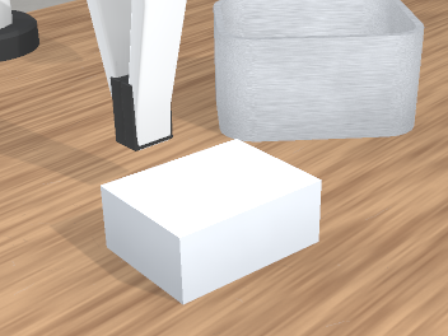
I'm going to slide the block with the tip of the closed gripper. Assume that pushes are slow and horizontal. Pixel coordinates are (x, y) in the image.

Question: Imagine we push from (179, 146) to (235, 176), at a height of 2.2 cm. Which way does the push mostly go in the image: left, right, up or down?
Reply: right

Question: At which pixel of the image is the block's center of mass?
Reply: (212, 214)

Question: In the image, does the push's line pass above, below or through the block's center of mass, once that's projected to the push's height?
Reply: Above it

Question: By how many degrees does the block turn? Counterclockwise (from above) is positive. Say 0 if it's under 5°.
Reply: -20
